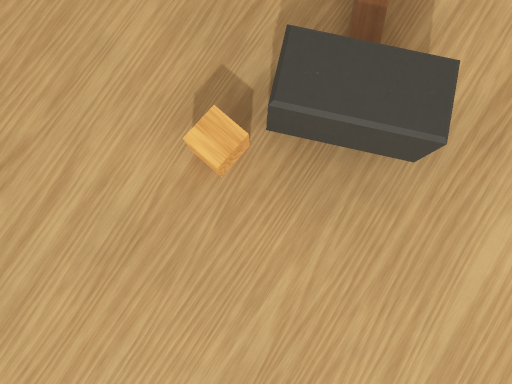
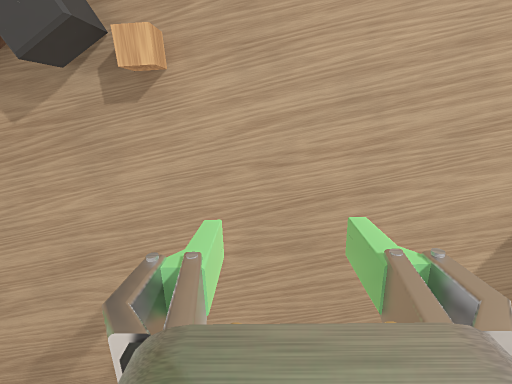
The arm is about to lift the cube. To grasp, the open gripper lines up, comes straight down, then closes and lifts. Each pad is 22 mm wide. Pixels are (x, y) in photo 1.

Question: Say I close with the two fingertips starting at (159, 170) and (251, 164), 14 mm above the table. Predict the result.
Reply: It slips out as the fingers close.
